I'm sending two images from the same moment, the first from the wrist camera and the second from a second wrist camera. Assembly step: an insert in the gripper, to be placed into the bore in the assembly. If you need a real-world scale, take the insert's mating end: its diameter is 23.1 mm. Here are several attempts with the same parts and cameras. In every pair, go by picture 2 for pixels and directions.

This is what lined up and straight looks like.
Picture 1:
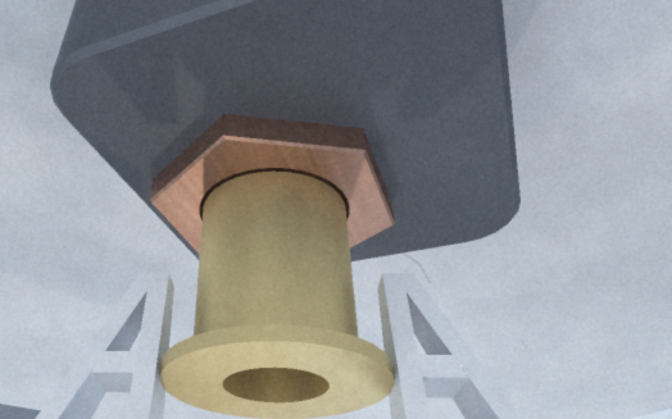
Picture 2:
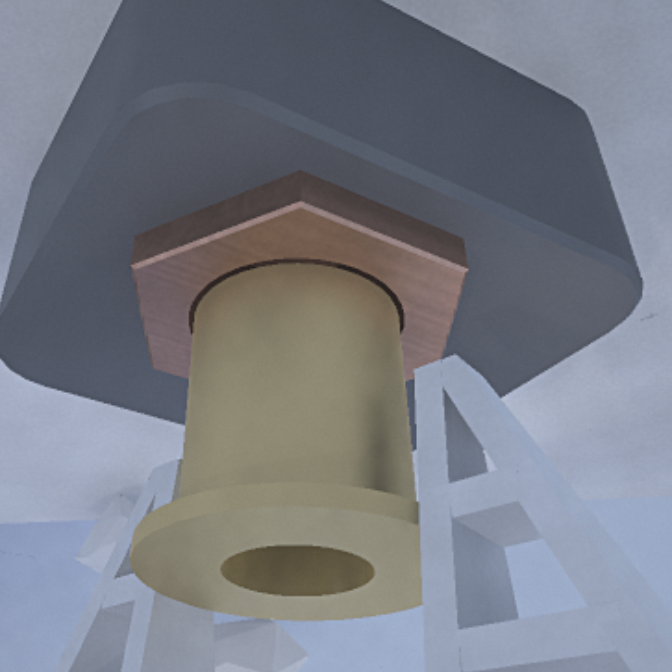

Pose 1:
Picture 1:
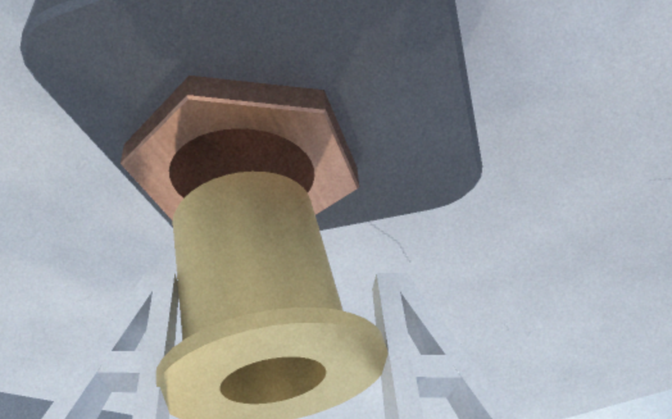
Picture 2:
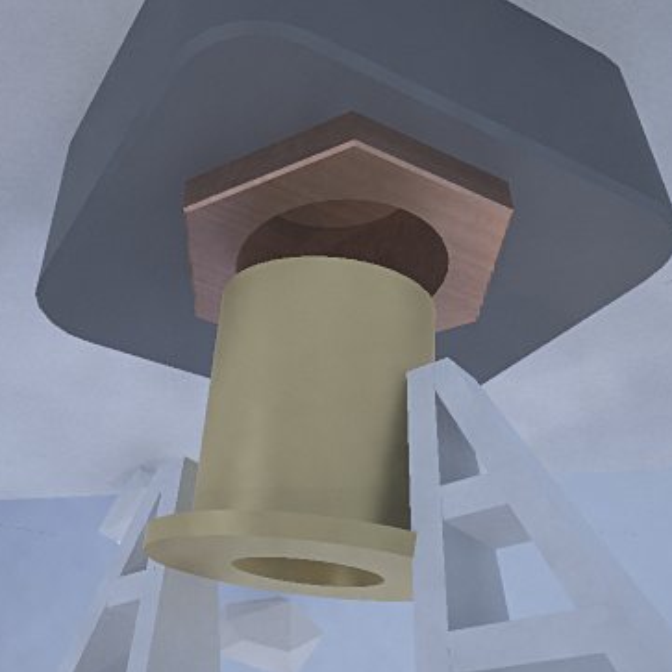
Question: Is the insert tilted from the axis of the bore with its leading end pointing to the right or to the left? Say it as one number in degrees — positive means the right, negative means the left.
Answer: 6
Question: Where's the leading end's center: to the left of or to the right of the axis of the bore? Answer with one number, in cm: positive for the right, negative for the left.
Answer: -0.17
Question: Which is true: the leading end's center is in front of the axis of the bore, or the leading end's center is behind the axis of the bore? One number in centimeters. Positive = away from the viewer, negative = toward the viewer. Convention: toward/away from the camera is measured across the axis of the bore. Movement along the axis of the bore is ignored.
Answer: -0.20
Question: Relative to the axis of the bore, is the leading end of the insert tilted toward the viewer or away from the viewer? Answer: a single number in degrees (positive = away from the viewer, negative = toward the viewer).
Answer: -9
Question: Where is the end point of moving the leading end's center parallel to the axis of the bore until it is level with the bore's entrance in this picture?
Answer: (325, 260)
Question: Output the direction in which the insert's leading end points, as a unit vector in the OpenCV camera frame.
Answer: [0.12, -0.87, 0.47]
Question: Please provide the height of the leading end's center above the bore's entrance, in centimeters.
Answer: 0.67 cm

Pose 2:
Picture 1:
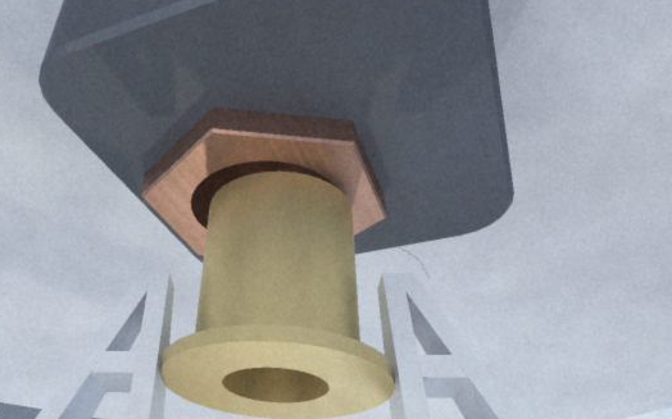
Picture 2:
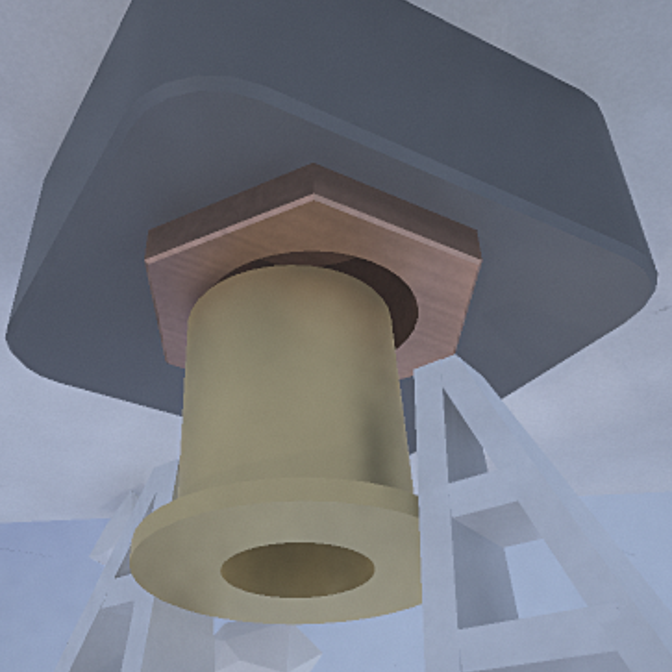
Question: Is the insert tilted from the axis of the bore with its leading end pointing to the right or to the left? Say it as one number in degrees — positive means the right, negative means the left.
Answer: -2
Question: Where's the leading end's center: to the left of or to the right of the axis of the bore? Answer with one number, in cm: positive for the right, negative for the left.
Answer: -0.23
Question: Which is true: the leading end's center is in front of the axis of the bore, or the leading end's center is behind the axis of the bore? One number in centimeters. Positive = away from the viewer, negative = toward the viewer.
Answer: 0.09
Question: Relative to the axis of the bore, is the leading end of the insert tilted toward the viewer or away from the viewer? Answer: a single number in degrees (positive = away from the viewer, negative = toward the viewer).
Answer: 1
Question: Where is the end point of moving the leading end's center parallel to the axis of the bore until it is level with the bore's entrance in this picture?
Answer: (288, 323)
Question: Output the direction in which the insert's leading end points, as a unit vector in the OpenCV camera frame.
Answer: [0.01, -0.77, 0.64]
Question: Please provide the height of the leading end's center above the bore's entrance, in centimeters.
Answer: 0.09 cm
